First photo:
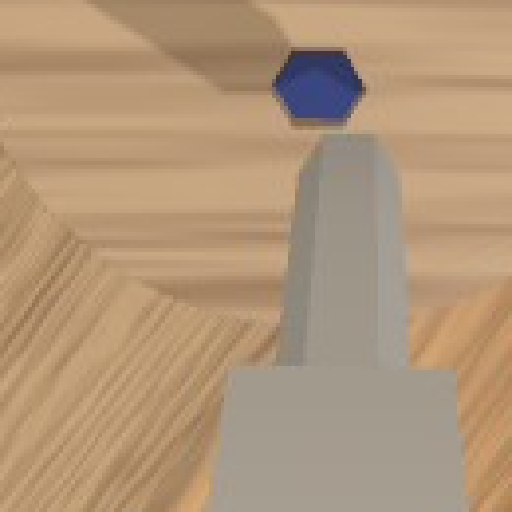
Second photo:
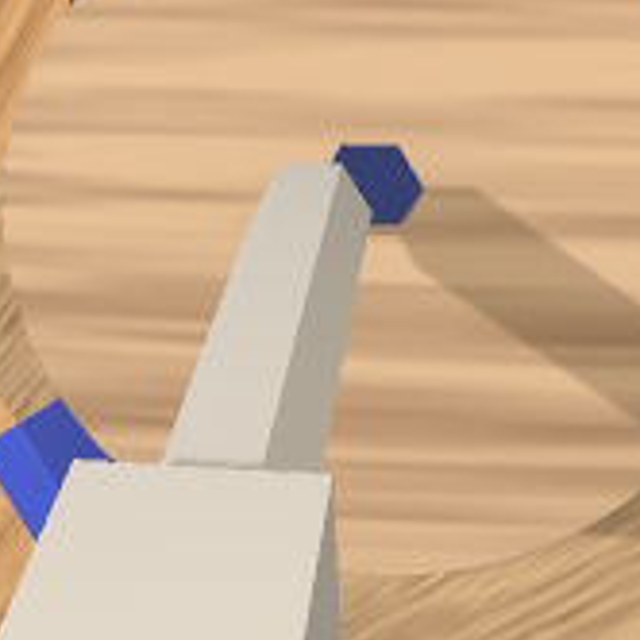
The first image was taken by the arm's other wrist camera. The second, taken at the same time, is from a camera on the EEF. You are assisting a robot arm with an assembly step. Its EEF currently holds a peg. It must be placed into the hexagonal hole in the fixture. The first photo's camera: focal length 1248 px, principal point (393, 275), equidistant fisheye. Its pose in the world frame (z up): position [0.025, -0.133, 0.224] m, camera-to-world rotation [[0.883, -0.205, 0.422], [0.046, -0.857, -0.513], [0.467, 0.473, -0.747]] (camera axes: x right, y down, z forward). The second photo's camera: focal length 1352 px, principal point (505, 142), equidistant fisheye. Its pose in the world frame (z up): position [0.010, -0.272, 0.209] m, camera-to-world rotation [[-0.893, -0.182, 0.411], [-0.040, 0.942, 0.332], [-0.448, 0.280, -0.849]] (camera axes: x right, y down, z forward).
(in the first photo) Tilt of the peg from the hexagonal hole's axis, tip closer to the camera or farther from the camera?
farther
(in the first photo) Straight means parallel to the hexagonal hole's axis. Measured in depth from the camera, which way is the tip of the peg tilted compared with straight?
Away from the camera
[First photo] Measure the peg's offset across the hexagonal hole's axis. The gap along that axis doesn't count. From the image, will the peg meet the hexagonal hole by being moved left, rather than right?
Yes
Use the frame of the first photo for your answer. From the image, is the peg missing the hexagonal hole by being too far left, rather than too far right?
No
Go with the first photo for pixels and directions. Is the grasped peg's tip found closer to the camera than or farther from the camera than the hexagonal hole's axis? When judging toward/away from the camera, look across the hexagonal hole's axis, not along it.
farther
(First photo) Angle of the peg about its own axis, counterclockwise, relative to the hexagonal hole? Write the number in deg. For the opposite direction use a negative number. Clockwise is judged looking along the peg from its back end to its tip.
0
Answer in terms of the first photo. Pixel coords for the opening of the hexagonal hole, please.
(317, 89)
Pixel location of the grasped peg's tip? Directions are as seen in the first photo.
(349, 174)
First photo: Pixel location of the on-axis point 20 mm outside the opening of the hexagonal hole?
(313, 145)
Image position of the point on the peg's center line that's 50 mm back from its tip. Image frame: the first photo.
(342, 365)
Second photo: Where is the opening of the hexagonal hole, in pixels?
(370, 190)
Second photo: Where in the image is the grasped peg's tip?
(314, 209)
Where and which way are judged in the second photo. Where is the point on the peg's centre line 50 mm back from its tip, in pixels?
(244, 451)
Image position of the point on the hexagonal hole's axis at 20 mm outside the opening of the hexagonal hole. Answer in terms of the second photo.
(354, 249)
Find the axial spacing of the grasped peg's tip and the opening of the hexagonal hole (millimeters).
19.0 mm
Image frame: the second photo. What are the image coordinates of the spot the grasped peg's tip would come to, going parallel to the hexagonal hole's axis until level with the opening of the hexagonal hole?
(333, 155)
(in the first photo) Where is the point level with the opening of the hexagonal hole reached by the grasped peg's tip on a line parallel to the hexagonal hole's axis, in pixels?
(349, 118)
